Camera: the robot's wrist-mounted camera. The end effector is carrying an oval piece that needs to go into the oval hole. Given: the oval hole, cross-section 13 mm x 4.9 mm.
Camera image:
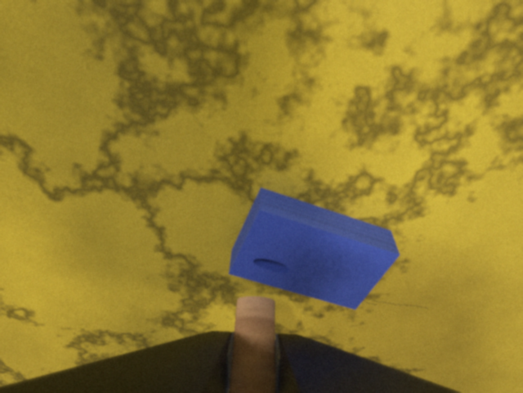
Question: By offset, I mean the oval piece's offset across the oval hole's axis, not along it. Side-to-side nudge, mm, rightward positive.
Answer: 5.1 mm

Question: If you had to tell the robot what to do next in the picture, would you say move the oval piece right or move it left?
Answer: I'd say move it right.

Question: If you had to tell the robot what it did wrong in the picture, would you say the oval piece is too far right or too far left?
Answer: I'd say it's too far left.

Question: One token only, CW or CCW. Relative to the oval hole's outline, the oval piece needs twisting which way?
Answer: CW

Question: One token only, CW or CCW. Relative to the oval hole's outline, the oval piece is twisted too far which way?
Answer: CCW

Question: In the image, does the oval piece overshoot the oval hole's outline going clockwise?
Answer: No.

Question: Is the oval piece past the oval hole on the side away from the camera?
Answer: Yes
